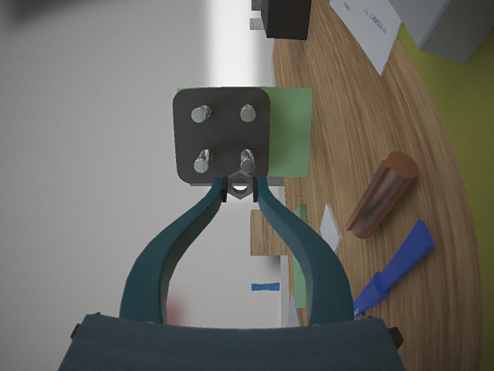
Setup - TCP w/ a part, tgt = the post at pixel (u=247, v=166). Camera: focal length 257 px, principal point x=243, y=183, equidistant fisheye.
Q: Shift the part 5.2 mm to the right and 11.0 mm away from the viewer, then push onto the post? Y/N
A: No. That move goes the wrong way. Tilt the part's back end 3 degrees away from the viewer, pivoting on its leading end. Shift the part 5.2 mm to the right and 11.0 mm toward the viewer. Then push it straight on.
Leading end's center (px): x=240, y=182
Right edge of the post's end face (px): x=255, y=166
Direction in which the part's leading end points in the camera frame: [0.00, -0.30, 0.95]
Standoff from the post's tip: 2.0 mm
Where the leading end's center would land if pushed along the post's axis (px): x=240, y=181
